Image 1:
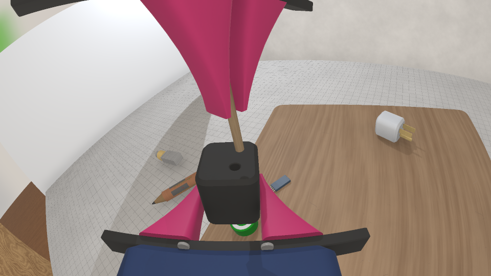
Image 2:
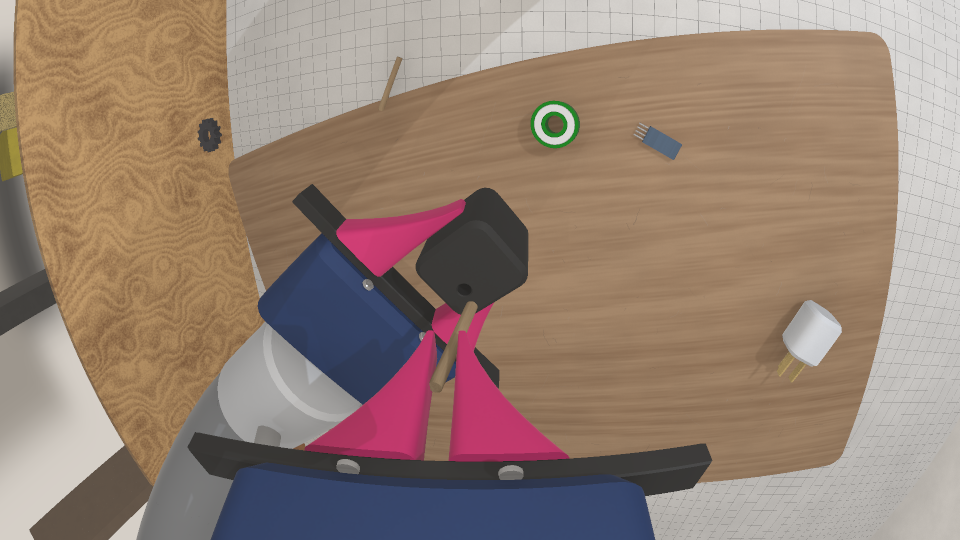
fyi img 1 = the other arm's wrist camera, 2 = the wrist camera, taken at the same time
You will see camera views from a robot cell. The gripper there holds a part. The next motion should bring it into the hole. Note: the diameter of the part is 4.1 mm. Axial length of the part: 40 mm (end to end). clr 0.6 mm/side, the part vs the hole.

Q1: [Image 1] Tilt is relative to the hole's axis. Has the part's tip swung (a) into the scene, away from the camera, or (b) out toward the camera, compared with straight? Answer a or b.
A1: a

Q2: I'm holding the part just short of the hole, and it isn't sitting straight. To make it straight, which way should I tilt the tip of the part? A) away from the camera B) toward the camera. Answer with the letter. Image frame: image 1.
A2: B

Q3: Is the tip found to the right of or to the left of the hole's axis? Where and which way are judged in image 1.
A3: right

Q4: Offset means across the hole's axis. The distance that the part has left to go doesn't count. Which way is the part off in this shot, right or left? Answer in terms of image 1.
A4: It's off to the right.

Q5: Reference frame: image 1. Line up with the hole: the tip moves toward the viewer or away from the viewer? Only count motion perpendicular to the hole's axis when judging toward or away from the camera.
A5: toward

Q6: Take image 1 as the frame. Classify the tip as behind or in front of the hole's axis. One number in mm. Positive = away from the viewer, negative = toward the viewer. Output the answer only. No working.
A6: 2

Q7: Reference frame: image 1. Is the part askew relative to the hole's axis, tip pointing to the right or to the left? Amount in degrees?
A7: 6 degrees right

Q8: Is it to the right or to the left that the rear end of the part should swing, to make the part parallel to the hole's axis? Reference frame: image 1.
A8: right

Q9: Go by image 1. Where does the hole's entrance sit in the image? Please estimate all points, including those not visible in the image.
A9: [234, 166]

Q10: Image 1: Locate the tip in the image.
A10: [239, 149]

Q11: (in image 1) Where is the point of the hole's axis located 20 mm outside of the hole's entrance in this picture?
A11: [230, 131]

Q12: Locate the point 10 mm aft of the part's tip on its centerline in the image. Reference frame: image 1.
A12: [235, 132]

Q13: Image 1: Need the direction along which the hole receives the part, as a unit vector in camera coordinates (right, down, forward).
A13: [0.06, 0.83, 0.55]

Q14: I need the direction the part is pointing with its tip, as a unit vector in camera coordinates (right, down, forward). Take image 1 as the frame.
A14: [0.15, 0.77, 0.62]

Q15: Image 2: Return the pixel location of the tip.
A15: [471, 306]

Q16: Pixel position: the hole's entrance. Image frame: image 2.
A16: [464, 290]

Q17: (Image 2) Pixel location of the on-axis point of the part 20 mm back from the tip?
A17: [455, 342]

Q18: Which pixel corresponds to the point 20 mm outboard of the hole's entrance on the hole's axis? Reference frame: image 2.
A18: [455, 324]

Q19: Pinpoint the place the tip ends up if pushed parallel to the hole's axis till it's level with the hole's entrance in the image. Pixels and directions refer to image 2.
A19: [474, 292]

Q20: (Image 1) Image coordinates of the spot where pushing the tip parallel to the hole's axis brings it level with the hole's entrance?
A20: [241, 163]
